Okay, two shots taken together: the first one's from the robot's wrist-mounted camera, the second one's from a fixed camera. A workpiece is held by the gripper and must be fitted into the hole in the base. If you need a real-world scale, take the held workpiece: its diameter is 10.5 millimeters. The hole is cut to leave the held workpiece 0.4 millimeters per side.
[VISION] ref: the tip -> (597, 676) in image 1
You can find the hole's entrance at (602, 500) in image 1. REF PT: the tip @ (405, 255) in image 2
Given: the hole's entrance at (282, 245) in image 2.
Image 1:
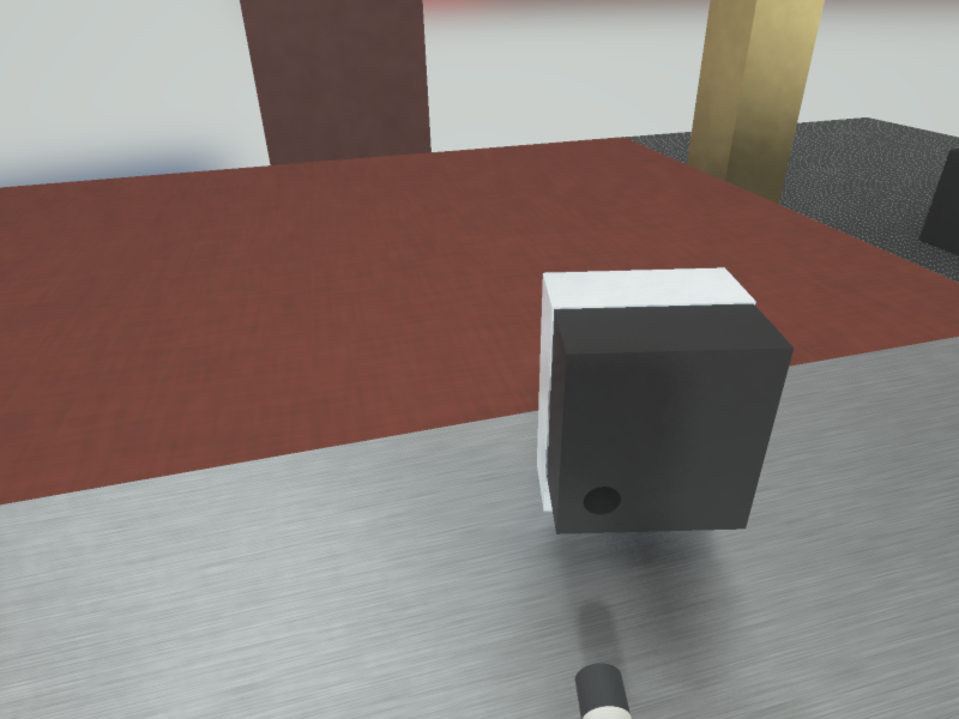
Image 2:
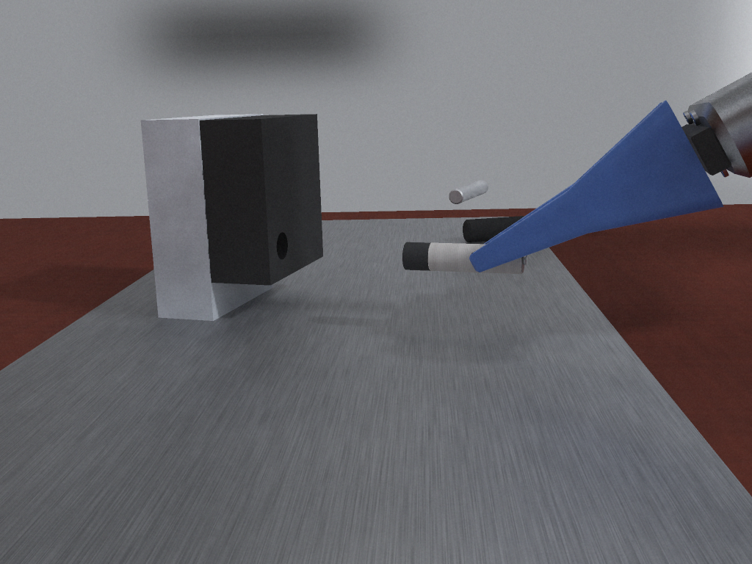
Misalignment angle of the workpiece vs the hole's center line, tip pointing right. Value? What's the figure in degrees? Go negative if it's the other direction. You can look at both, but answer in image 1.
0
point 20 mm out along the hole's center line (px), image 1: (615, 552)
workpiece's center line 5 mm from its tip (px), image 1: (602, 697)
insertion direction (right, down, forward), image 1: [-0.01, -0.50, 0.86]
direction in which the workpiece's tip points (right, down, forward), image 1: [-0.01, -0.50, 0.86]
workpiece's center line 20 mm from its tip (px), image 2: (457, 257)
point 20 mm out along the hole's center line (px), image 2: (328, 247)
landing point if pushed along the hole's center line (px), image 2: (270, 251)
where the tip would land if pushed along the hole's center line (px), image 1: (564, 502)
